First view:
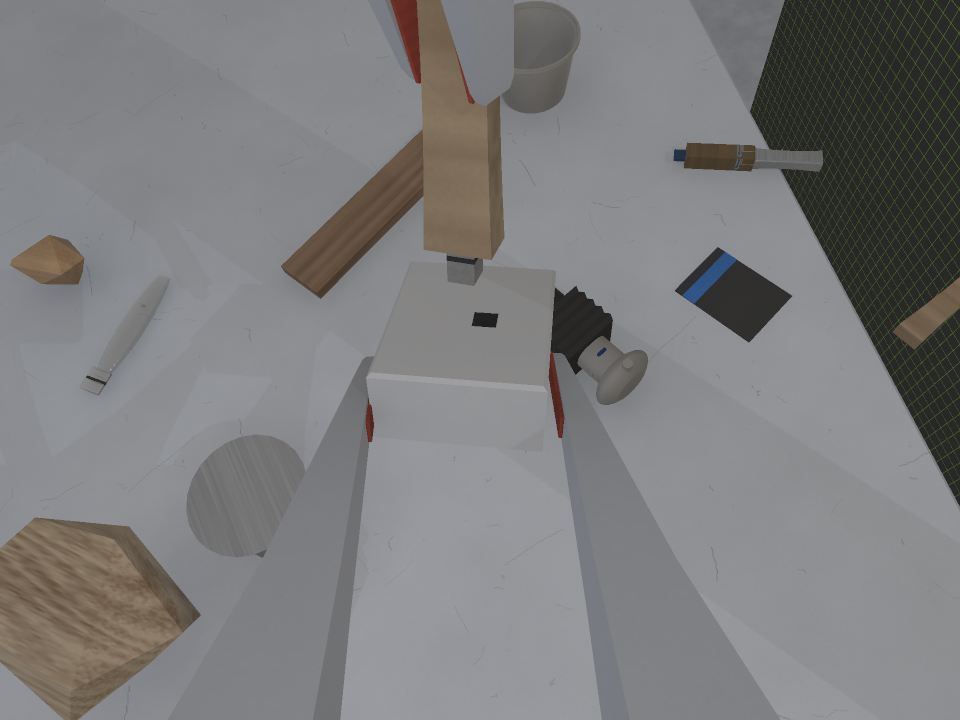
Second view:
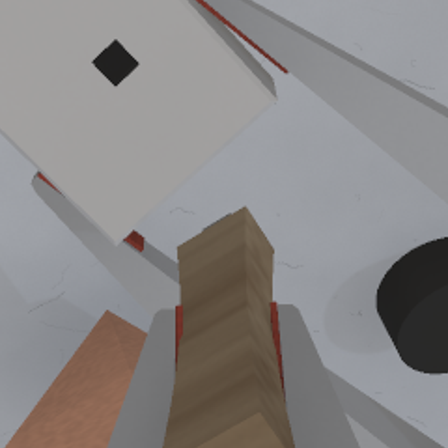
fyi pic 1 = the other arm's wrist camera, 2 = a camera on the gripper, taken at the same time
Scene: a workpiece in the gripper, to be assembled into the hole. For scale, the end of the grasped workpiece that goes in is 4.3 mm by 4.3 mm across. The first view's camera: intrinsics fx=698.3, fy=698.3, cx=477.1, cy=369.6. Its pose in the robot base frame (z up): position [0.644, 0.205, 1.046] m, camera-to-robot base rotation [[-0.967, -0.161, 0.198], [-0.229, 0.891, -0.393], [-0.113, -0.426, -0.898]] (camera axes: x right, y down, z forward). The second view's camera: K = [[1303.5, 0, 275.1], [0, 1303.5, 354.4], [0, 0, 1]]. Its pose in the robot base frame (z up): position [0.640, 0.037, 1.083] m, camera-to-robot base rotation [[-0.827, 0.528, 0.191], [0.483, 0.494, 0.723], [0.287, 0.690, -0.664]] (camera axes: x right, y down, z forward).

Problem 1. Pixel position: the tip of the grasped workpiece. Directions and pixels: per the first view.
(465, 277)

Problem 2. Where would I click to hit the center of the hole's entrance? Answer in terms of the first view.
(485, 319)

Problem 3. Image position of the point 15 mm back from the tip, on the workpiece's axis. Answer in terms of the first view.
(463, 185)

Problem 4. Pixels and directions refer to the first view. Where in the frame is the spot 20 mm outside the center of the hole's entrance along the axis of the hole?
(485, 230)

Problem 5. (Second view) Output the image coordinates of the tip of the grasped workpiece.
(225, 233)

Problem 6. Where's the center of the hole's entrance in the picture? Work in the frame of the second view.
(115, 63)

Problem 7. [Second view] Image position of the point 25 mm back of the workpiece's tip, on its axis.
(226, 304)

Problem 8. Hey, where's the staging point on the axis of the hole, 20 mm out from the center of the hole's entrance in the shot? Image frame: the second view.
(105, 94)

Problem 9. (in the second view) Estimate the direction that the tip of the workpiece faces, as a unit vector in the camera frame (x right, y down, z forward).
[-0.04, -0.41, 0.91]

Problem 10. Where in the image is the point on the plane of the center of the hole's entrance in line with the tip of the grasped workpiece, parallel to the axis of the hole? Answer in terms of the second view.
(223, 181)

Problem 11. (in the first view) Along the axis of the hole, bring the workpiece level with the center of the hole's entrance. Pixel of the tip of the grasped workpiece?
(467, 395)

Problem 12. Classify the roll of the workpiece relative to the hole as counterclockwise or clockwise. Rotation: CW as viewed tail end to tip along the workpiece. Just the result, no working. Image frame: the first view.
clockwise

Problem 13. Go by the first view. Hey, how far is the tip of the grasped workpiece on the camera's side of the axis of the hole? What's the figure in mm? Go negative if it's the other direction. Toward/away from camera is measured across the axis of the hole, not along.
23

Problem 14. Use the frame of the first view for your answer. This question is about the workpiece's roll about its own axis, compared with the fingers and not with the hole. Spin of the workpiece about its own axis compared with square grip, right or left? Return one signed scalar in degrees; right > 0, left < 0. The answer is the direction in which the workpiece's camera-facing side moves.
30

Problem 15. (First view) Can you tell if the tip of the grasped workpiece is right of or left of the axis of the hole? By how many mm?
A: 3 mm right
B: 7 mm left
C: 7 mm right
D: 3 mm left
D

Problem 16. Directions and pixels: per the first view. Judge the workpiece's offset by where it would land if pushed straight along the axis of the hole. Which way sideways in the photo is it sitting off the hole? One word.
left

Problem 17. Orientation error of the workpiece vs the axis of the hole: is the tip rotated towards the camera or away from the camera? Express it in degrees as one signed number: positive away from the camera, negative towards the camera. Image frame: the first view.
0

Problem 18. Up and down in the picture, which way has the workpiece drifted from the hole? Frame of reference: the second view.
Down
